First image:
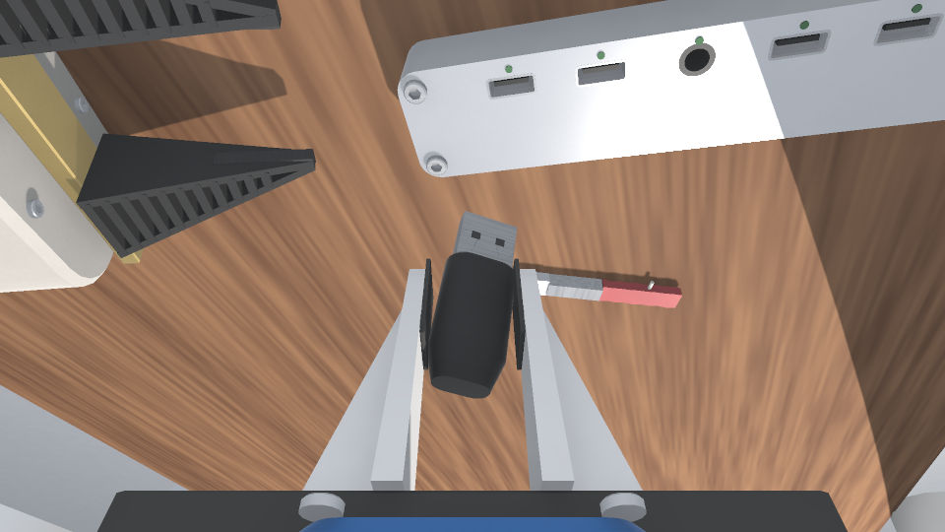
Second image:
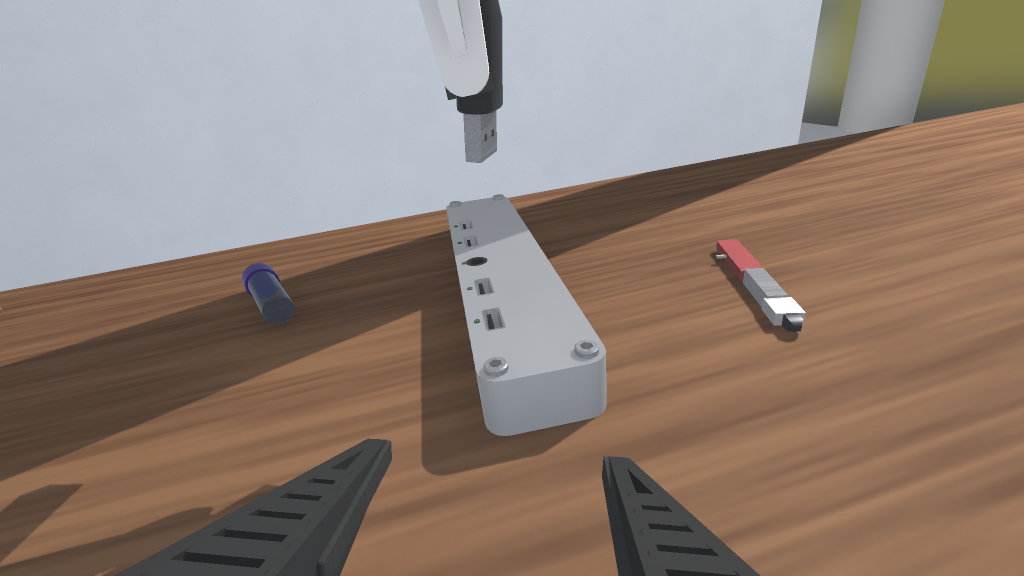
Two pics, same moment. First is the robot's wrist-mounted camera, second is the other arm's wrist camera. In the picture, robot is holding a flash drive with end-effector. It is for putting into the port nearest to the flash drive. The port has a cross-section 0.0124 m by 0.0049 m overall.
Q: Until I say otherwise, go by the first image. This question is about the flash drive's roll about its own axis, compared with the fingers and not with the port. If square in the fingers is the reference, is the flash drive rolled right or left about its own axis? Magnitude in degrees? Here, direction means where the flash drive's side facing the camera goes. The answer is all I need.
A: 17° right

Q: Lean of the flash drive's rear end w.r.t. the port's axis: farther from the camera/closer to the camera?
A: farther

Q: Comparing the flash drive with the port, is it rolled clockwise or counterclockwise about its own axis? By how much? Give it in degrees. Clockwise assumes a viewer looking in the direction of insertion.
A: 28° clockwise

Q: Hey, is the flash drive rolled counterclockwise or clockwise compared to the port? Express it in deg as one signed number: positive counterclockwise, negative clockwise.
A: -28

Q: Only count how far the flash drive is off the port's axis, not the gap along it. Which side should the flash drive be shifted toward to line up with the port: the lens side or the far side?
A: the lens side

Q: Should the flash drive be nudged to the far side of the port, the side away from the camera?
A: No

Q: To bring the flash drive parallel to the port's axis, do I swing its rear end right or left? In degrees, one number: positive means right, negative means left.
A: 5

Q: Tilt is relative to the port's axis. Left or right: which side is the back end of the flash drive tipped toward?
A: Left
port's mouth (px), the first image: (511, 86)
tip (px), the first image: (488, 224)
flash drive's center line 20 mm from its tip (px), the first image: (475, 301)
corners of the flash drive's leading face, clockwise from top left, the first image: (464, 209), (517, 226), (510, 238), (459, 222)
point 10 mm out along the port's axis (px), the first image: (510, 105)
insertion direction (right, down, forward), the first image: [0.07, -0.74, 0.67]
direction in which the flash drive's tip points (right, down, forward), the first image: [0.14, -0.80, 0.58]
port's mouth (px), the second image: (493, 318)
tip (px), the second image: (481, 156)
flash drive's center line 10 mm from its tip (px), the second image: (480, 117)
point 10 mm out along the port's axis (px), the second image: (489, 291)
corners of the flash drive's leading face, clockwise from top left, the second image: (465, 161), (482, 149), (497, 151), (481, 163)
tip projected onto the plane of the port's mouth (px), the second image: (503, 324)
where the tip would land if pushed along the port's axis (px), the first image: (496, 97)
